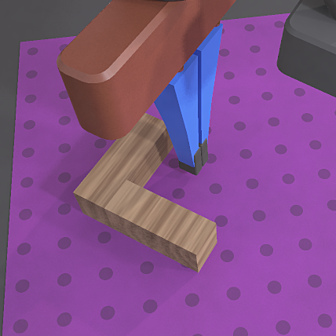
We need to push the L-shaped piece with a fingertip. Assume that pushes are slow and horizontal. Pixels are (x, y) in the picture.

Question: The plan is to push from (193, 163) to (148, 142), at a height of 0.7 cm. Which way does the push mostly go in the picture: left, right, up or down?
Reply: left

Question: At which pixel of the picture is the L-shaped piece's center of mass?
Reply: (142, 194)

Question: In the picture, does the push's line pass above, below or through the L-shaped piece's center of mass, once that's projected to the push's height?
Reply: Above it

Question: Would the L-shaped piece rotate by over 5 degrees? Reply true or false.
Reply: true
